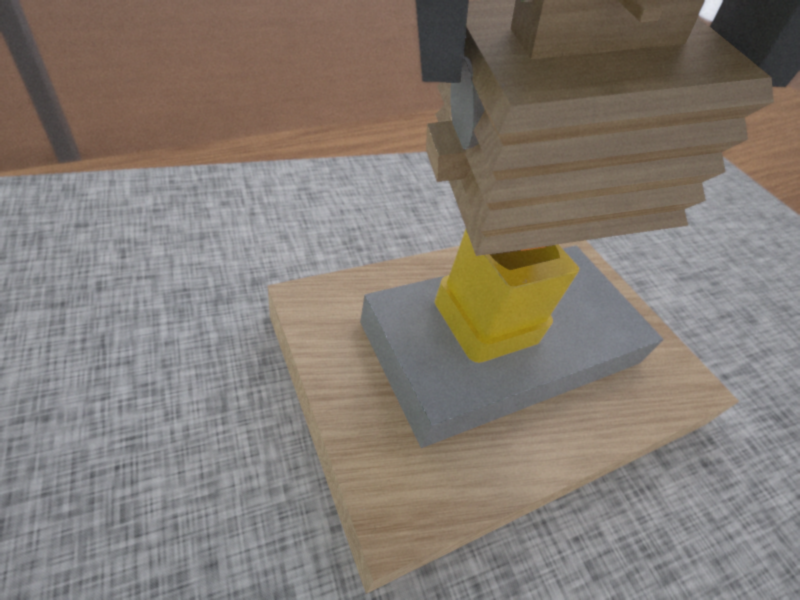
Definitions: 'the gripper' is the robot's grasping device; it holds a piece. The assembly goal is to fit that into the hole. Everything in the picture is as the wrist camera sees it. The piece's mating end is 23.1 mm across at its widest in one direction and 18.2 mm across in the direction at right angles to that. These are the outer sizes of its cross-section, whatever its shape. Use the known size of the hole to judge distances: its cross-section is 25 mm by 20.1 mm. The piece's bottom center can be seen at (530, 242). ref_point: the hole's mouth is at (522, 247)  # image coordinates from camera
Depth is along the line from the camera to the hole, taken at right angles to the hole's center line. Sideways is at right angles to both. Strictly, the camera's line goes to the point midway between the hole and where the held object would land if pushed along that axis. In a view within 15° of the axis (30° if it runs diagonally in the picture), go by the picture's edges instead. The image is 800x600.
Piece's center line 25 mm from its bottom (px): (550, 178)
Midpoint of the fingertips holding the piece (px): (590, 55)
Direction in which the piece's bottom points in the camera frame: [0.01, 0.59, 0.81]
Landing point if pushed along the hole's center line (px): (525, 252)
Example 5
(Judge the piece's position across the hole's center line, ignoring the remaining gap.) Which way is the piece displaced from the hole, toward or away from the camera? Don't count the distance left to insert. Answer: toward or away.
toward
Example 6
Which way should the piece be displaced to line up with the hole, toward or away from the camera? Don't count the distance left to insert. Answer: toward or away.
away
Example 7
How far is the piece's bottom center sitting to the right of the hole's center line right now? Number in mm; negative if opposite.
1.5
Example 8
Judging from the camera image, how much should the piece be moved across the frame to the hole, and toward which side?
1.5 mm toward the left
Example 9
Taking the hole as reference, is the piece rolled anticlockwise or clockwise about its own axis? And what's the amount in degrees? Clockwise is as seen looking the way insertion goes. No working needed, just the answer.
14° clockwise
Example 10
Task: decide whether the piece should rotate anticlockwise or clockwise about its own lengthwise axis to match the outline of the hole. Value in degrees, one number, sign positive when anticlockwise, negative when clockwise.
14
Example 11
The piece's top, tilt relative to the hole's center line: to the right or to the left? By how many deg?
6° left
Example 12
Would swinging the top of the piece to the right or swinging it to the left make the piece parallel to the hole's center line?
Right
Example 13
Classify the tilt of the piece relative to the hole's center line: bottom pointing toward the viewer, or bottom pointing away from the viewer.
Away
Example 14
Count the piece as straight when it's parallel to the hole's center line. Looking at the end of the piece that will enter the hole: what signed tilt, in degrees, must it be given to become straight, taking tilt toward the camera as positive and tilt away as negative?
9°
